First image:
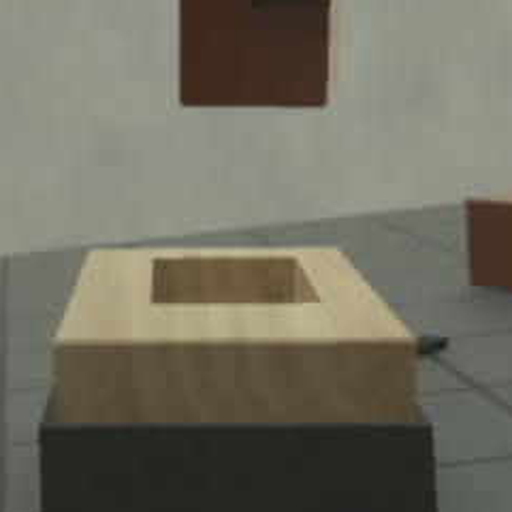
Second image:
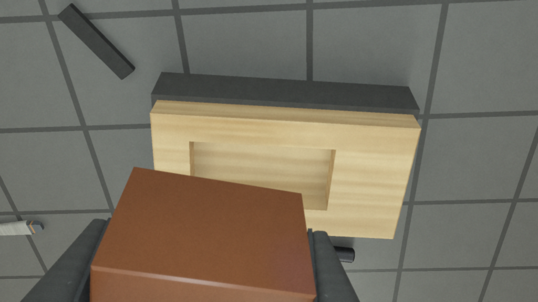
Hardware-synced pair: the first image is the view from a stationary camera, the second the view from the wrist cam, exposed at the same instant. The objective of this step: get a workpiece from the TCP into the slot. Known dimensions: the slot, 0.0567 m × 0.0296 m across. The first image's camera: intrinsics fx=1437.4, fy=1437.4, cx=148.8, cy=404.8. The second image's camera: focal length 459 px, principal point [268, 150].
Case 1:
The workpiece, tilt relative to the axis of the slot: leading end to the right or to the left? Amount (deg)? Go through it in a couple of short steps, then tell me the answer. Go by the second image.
Leading end at [213, 211]
30 mm back along its center line: [204, 278]
If it were straight, that would be at [200, 279]
The difference has a component of 4.1 px to the right
At about 3.67 px/mm, that's 4.1 / 3.67 = 1.1 mm
Its back end leans asin(1.1 / 30) = 2° that way, so its leading end points to the left
=> Left, 2°
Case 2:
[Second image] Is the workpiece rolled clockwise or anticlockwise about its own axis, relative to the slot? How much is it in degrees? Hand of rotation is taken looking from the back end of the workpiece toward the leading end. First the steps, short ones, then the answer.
Across its leading end, its midline runs from [133, 199] to [290, 223]
Matched to the slot, that would run from [133, 209] to [291, 214]
So it's rolled about 9° clockwise
=> Clockwise, 9°
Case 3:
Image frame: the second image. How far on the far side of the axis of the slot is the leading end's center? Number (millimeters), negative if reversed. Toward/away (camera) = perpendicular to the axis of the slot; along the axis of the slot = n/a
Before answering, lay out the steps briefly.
The second image: leading end at [213, 211], slot at [260, 177]
The first image: leading end at [265, 96], slot at [229, 278]
Let g be the gap along the axis, d the offset away from the second image's camera, and s the offset to the right in the second image
s ≈ -15.5 mm
In the second image it looks 12.0 mm out along the axis: 0.55 g + 0.83 d + 0.06 s = 12.0
In the first image it looks 35.0 mm out along the axis: 0.99 g - 0.15 s = 35.0
Solving: g = 33.0 mm, d = -6.3 mm
=> -6.3
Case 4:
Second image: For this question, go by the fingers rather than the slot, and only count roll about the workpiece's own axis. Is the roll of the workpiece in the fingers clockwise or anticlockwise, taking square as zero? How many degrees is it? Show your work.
Across its leading end, its midline runs from [133, 199] to [290, 223]
Square in the fingers, that would run from [133, 209] to [291, 214]
So it's rolled about 9° clockwise
=> Clockwise, 9°
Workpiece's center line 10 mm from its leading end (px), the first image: [266, 43]
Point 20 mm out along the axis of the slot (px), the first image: [229, 171]
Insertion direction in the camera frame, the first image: [0.01, 0.97, 0.24]
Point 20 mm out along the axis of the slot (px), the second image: [259, 207]
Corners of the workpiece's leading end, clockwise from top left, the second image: [136, 167], [298, 193], [282, 250], [131, 228]
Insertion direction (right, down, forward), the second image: [0.01, -0.50, 0.86]
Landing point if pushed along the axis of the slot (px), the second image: [223, 159]
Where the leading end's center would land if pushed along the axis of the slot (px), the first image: [263, 266]
